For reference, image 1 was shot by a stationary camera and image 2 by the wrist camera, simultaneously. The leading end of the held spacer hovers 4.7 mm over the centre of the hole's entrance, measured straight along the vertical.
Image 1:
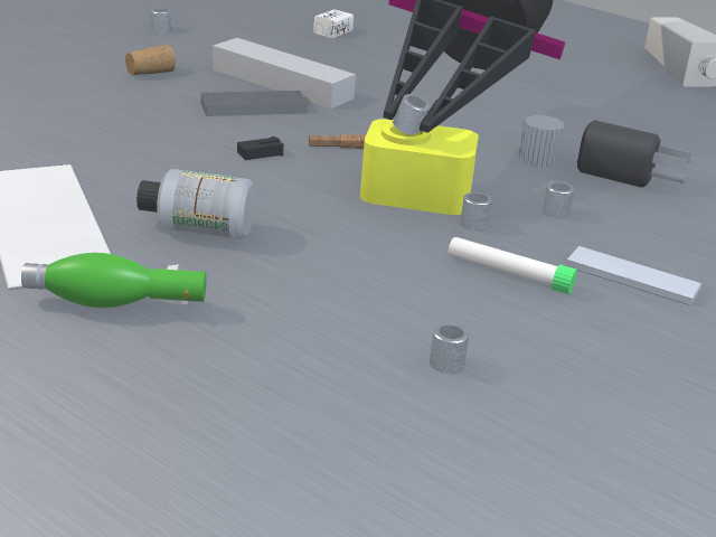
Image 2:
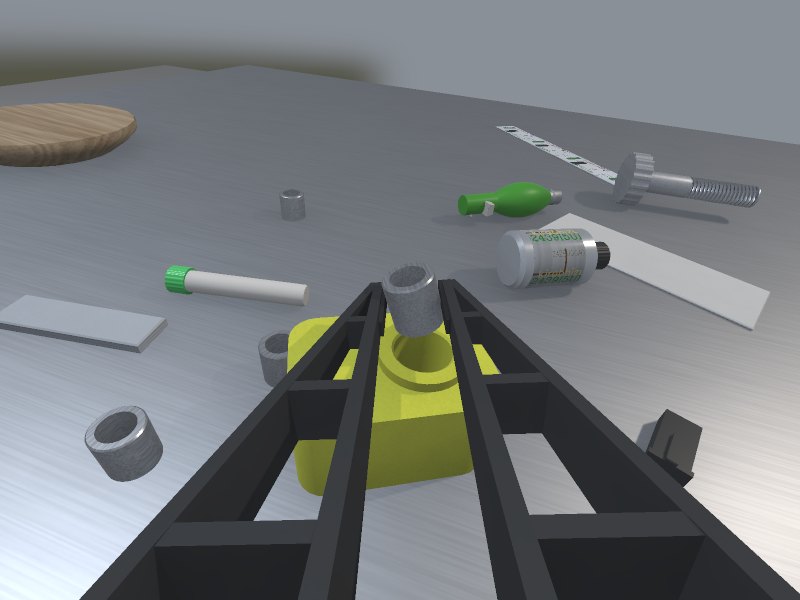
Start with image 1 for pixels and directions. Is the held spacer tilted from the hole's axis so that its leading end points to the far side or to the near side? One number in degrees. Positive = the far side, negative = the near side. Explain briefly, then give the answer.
Leading end at (405, 126)
10 mm back along its center line: (412, 110)
If it were straight, that would be at (407, 108)
The difference has a component of 0.8 px to the near side
At about 0.69 px/mm, that's 0.8 / 0.69 = 1.2 mm
Its back end leans asin(1.2 / 10) = 7° that way, so its leading end points to the far side
So: +7
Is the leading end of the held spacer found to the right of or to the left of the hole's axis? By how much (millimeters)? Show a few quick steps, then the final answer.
Leading end at (405, 126), hole at (406, 129)
Gap along the axis ≈ 4.7 mm
Pushed straight in, it lands at (405, 134)
Its miss has a component of 0.8 px left
Scale that way ≈ 1.88 px/mm
Offset = 0.8 / 1.88 = 0.4 mm
So: 0.4 mm left
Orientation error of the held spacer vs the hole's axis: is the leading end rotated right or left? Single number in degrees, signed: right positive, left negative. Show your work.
Leading end at (405, 126)
10 mm back along its center line: (412, 110)
If it were straight, that would be at (407, 108)
The difference has a component of 5.4 px right
At about 1.92 px/mm, that's 5.4 / 1.92 = 2.8 mm
Its back end leans asin(2.8 / 10) = 16° that way, so its leading end points left
So: -16
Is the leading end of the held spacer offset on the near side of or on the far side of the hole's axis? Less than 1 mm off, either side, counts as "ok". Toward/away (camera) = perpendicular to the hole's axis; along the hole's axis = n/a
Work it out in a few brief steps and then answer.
Image 1: leading end at (405, 126), hole at (406, 129)
Image 2: leading end at (418, 320), hole at (423, 348)
Let g be the gap along the axis, d the offset away from image 1's camera, and s the offset to the right in image 1
s ≈ -0.4 mm
In image 1 it looks 1.8 mm out along the axis: 0.93 g + 0.37 d = 1.8
In image 2 it looks 7.9 mm out along the axis: 0.72 g - 0.63 d - 0.3 s = 7.9
Solving: g = 4.7 mm, d = -7.0 mm
So: Near side
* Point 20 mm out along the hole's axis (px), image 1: (410, 94)
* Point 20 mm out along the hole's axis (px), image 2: (432, 292)
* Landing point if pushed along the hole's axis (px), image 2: (417, 332)
